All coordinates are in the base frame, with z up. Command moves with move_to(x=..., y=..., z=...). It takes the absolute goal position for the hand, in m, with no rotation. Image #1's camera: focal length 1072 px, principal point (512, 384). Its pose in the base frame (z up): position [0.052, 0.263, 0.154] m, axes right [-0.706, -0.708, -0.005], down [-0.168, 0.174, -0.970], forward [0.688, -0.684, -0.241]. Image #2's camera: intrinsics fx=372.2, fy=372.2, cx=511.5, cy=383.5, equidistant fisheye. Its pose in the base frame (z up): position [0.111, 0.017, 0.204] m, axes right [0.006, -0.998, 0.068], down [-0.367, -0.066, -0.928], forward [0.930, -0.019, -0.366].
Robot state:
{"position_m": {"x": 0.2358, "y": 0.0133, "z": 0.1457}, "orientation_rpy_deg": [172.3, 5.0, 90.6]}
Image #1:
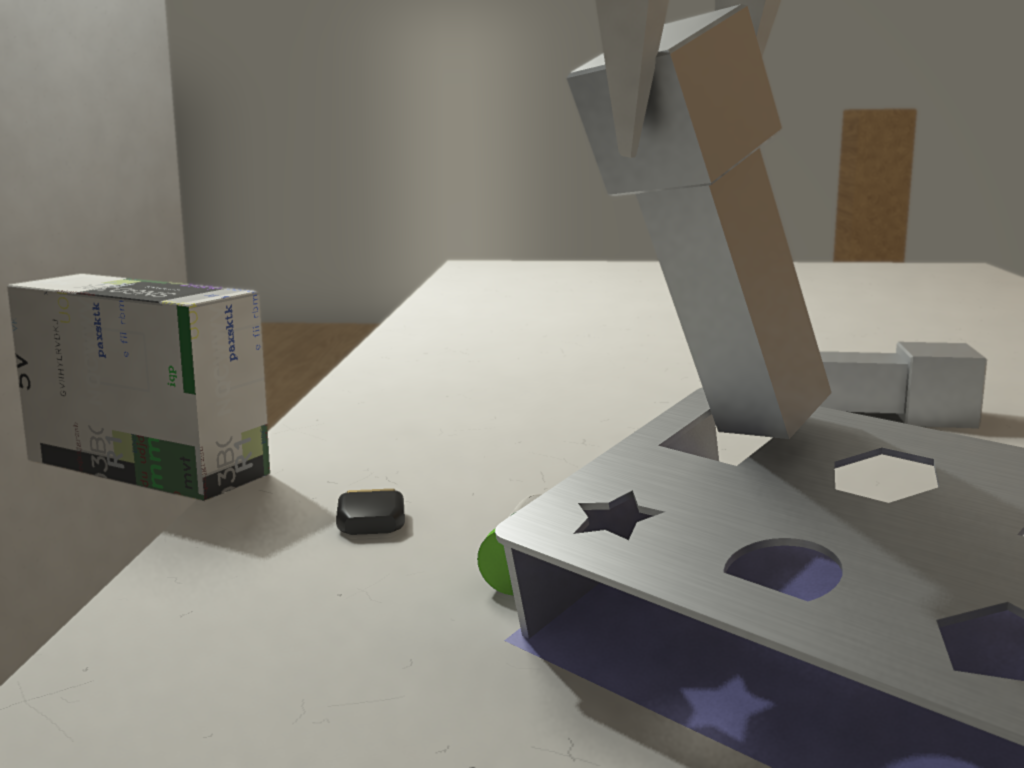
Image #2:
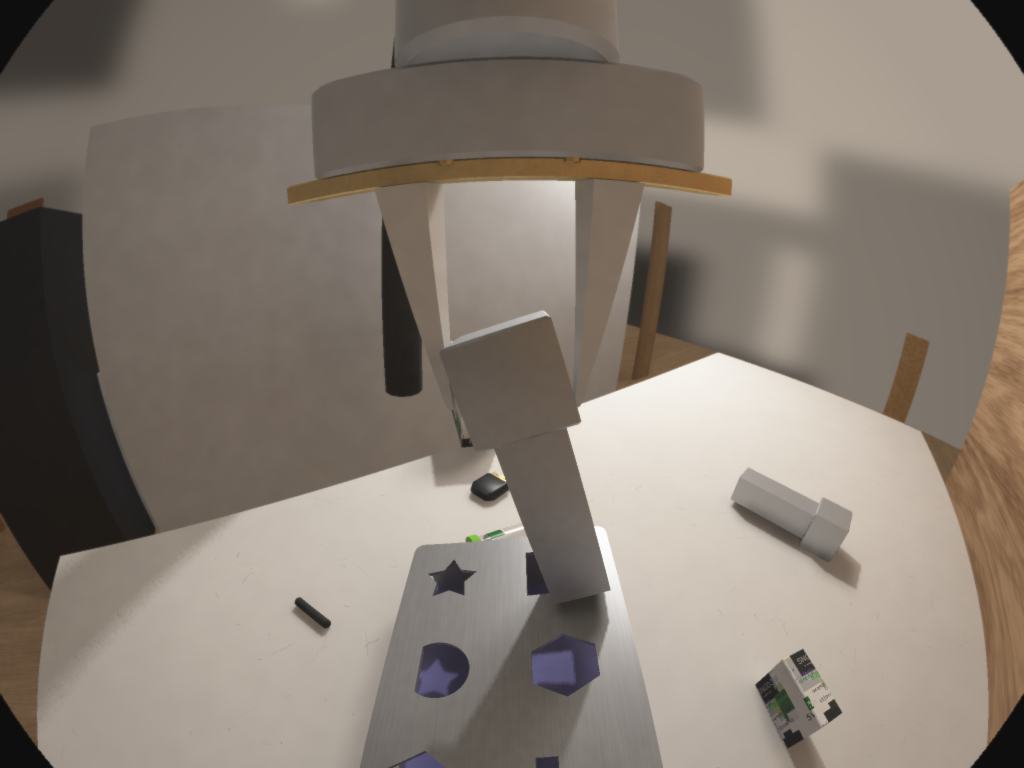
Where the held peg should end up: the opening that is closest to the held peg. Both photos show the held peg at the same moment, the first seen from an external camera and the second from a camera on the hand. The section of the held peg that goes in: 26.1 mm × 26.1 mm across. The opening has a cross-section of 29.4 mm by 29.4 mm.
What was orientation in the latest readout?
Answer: [172.3, 5.0, 90.6]
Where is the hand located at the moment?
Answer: {"x": 0.2358, "y": 0.0133, "z": 0.1457}
